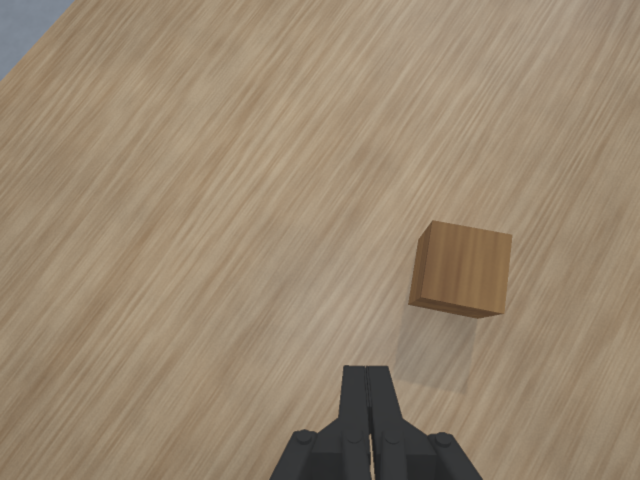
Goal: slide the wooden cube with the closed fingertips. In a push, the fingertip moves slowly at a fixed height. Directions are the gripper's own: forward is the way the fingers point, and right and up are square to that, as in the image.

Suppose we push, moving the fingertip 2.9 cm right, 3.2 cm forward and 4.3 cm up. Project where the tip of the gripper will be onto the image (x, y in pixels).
(432, 245)

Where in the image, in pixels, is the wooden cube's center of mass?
(456, 272)

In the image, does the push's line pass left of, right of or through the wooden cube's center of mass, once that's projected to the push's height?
Left of it

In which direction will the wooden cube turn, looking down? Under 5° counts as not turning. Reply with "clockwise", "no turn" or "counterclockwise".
clockwise

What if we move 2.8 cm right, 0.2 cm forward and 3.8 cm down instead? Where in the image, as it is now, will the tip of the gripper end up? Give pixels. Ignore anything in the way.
(429, 448)

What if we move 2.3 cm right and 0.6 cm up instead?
(427, 367)

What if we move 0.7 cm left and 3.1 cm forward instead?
(347, 332)
